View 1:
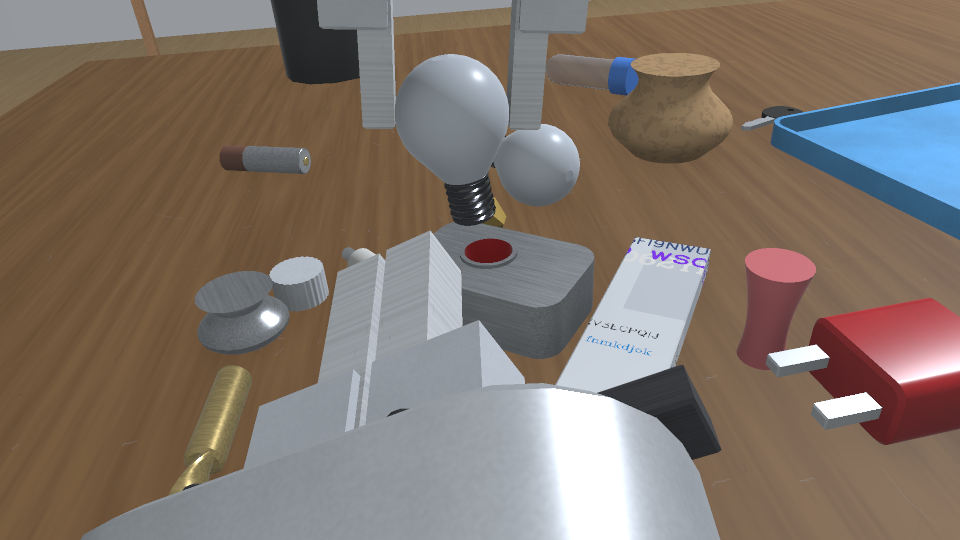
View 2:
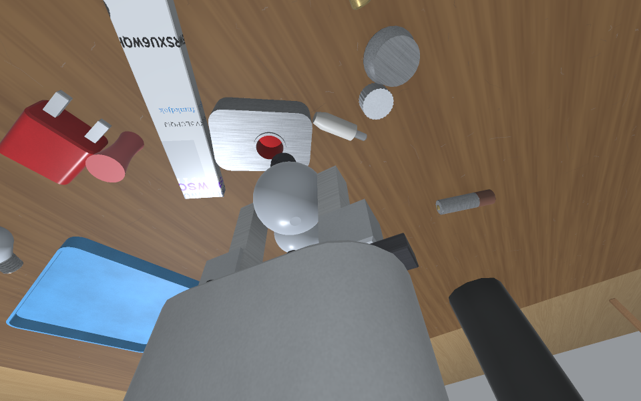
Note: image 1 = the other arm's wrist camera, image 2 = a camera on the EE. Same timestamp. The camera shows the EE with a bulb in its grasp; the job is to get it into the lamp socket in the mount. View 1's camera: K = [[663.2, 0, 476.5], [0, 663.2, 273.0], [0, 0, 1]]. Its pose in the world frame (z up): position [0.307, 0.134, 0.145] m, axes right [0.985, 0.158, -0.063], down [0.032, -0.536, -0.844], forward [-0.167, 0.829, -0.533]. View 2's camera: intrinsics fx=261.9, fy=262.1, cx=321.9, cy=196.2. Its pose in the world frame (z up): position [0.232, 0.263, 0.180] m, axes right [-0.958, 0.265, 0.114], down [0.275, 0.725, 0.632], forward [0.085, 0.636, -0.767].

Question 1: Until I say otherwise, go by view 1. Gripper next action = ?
Tilt the bulb's tail end 7° right, pivoting on its leading end. Move the bulb 4 mm right and 10 mm to the near side. Then guide it straight in.
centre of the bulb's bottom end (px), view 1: (474, 215)
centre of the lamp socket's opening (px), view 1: (488, 250)
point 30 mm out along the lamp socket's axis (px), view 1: (483, 174)
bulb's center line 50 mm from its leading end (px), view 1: (445, 83)
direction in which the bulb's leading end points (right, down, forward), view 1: [0.19, 0.82, 0.54]
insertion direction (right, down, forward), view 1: [0.06, 0.84, 0.53]
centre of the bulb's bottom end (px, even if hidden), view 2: (283, 163)
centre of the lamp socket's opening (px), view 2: (269, 147)
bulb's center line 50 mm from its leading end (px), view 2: (293, 210)
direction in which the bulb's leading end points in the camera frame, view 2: [-0.22, -0.56, 0.80]
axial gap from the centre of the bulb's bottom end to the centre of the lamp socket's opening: 10 mm
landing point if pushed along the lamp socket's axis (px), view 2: (283, 156)
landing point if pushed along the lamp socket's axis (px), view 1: (475, 238)
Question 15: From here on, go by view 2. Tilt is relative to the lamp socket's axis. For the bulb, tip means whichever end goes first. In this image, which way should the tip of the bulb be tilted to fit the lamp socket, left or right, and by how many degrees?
Right, 5 degrees
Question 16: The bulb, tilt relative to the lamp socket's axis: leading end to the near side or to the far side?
far side
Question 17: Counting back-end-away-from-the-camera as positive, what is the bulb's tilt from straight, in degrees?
-5 degrees
